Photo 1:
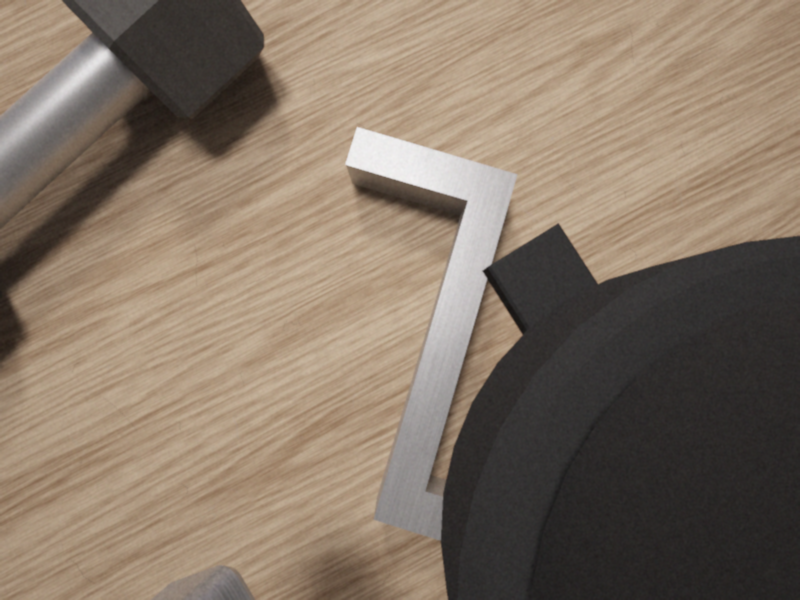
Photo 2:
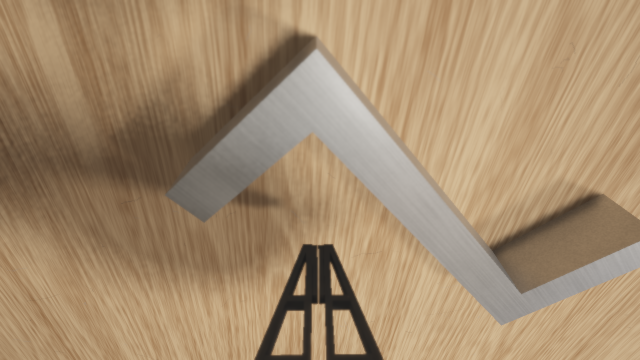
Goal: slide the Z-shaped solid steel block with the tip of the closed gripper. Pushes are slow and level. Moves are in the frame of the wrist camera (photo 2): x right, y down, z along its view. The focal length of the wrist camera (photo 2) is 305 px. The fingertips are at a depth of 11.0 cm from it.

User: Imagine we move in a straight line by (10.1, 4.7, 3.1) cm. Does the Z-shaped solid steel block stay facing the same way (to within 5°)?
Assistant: Yes
